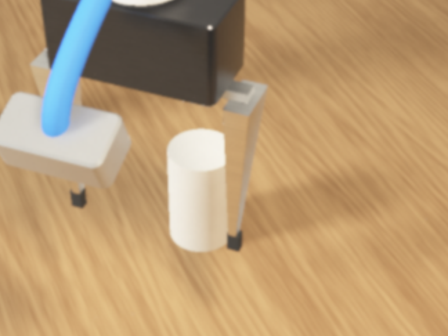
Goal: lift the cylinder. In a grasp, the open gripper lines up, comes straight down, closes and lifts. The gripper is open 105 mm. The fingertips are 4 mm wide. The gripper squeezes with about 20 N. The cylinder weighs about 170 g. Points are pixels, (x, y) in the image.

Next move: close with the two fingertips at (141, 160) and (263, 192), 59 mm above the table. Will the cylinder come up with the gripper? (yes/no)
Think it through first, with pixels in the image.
Way in: clear.
The fingers overlap it by 27 mm from their tips.
Width at the pads: 51 mm
Once gripped, the pads press on it head-on.
Weight: about 170 g
Center of mass: (201, 191), 2 mm horizontally from the middle of where it's gripped
The pads can hold that.
Answer: yes
